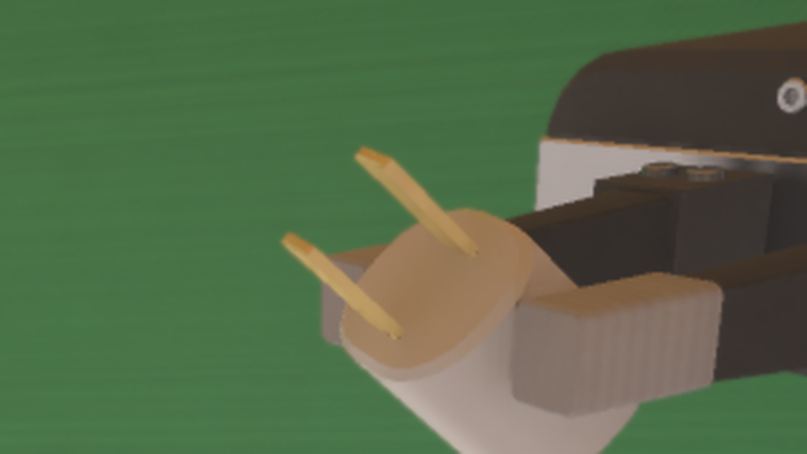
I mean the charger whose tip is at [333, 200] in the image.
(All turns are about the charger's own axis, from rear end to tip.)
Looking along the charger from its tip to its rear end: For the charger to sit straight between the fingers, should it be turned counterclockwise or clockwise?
Counterclockwise
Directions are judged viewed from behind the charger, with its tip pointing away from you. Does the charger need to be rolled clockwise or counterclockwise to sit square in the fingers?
Clockwise
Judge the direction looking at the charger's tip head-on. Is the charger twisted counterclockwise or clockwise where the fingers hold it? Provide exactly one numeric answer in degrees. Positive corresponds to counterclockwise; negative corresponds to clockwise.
-10.2
